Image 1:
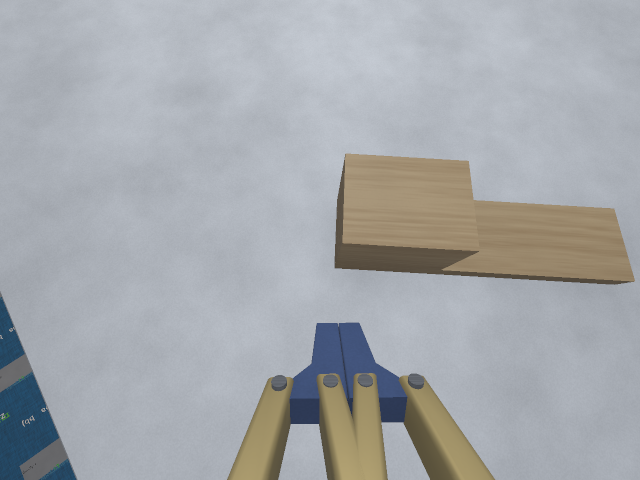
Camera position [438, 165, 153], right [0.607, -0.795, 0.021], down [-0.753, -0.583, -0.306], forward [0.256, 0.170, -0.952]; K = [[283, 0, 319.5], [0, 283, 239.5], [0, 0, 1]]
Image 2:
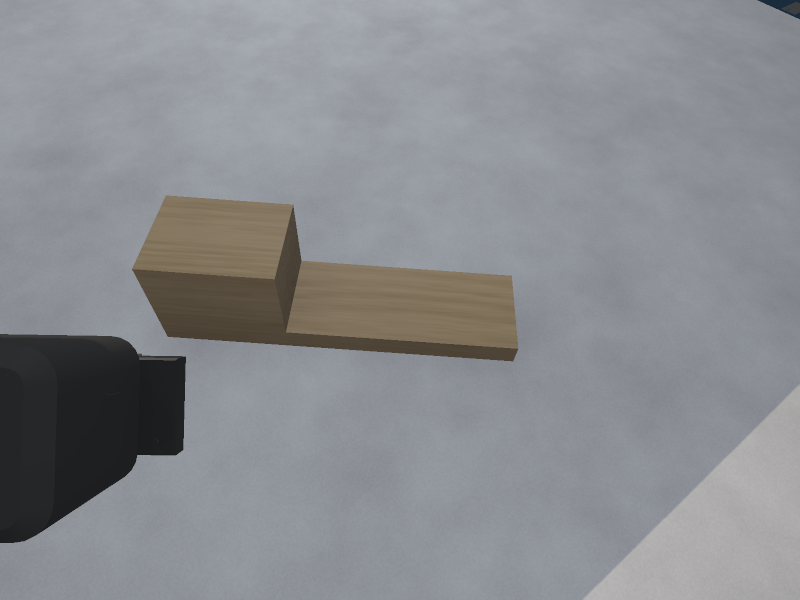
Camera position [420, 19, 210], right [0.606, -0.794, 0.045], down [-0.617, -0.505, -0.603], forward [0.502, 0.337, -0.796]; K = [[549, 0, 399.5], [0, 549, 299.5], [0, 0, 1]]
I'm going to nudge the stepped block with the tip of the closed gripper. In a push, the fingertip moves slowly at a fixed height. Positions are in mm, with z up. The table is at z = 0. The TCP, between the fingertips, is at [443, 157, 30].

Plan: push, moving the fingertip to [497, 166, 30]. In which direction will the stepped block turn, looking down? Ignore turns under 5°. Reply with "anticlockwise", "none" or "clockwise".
clockwise
